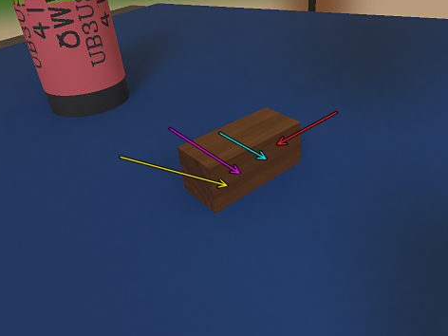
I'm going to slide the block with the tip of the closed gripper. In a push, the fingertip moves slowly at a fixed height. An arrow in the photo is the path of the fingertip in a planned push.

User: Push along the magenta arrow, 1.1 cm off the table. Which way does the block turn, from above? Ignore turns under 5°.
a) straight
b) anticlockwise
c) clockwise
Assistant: b
